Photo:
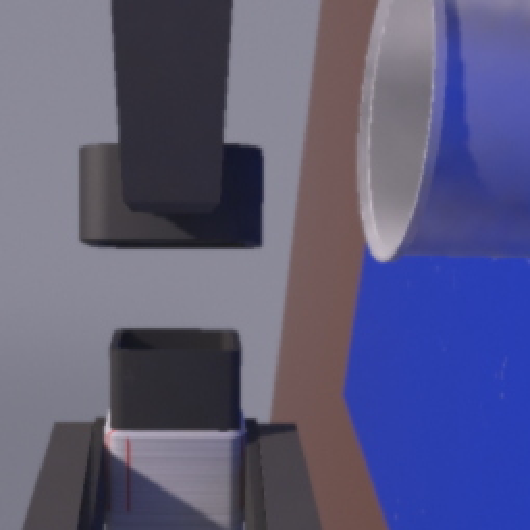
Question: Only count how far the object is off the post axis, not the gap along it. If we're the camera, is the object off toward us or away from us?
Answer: toward us
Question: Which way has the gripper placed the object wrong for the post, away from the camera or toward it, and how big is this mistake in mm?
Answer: Toward the camera, 2.2 mm.
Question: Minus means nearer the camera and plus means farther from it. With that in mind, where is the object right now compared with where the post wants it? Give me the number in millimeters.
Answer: -2.2 mm
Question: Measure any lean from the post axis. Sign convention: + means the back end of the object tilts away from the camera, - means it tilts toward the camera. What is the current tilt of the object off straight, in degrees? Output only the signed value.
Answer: +13
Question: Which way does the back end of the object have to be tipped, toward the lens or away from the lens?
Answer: Toward the lens
